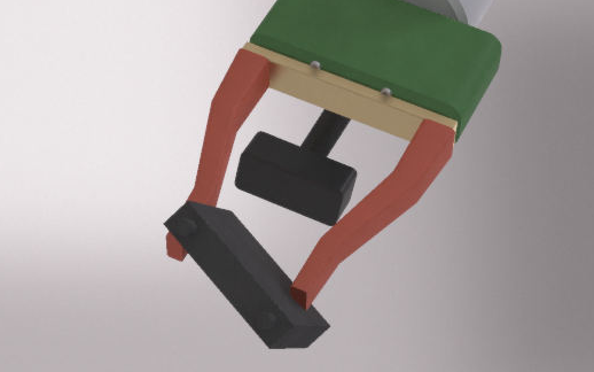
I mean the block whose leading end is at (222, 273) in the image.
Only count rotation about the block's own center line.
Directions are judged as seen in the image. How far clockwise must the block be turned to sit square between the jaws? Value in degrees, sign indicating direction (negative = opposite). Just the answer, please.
-27
